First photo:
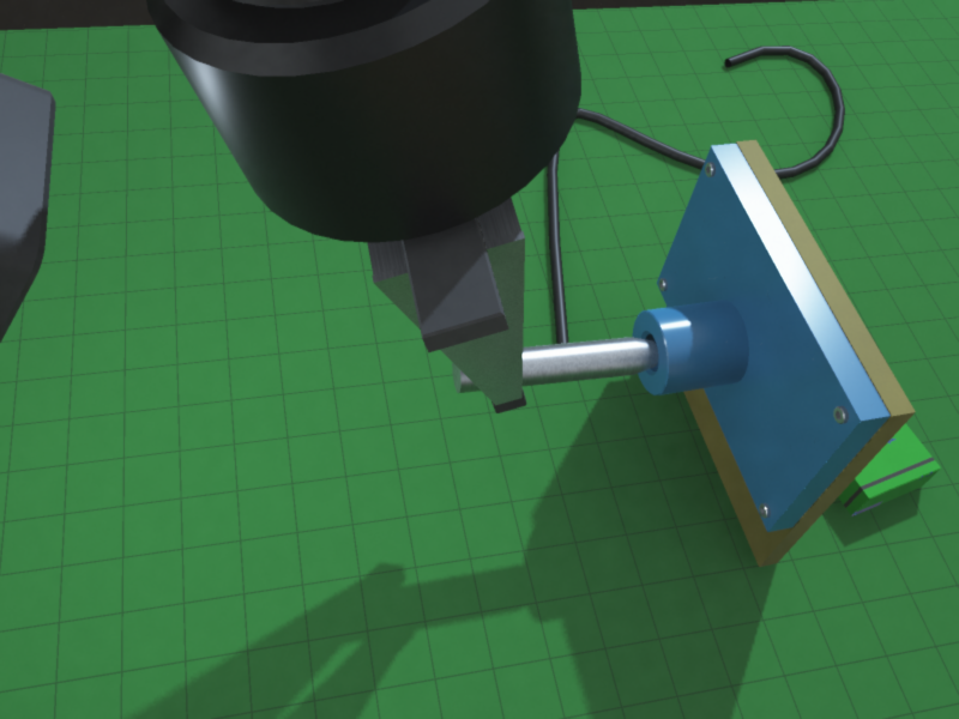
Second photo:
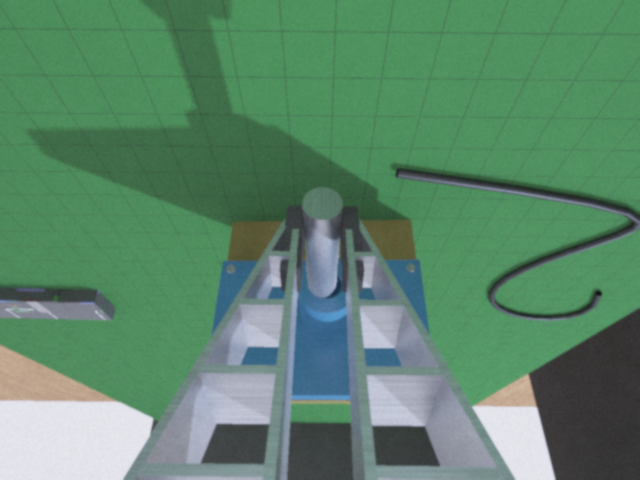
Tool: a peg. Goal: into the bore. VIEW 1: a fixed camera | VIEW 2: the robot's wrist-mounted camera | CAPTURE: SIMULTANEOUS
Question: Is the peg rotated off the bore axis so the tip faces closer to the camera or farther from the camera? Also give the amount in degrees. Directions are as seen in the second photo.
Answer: 2° farther
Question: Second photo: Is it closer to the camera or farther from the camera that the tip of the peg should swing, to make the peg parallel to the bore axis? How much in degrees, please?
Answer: 2° closer
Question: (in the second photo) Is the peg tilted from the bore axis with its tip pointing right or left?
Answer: left
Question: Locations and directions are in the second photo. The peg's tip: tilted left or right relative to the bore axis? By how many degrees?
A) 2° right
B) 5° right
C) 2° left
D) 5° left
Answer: C
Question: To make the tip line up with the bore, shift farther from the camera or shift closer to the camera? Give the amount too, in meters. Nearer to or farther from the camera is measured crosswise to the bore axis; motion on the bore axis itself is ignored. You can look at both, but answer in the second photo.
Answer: 0.0031 m farther
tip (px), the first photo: (653,353)
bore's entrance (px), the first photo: (649,353)
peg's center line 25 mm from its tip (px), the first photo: (581,361)
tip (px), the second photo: (321,289)
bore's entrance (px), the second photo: (327,283)
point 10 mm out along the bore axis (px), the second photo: (326,273)
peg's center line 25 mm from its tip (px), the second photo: (321,264)
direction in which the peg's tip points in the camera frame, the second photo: [0.00, 0.51, 0.86]
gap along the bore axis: 0.0003 m
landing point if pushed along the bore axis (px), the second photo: (321,289)
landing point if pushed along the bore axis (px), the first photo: (654,353)
